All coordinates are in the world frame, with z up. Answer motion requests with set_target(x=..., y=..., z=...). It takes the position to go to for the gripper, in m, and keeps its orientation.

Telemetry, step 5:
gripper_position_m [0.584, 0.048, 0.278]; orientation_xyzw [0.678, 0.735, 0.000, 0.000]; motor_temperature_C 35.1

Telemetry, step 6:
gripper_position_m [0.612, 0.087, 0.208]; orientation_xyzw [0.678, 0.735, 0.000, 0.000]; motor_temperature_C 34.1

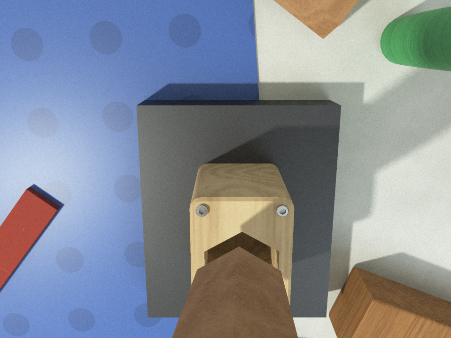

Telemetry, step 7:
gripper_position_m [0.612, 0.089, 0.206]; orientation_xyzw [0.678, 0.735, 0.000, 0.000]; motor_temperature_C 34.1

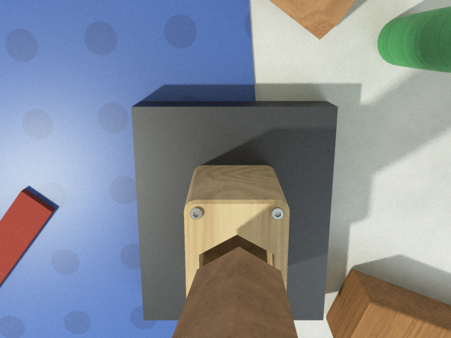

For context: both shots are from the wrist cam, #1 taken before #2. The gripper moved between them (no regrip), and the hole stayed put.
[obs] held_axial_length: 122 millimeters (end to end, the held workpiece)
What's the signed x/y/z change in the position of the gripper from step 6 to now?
[0.000, 0.002, -0.002]

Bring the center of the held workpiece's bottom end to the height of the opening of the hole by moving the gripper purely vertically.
set_target(x=0.612, y=0.089, z=0.181)

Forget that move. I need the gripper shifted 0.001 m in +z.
set_target(x=0.612, y=0.089, z=0.207)

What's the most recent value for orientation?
[0.678, 0.735, 0.000, 0.000]
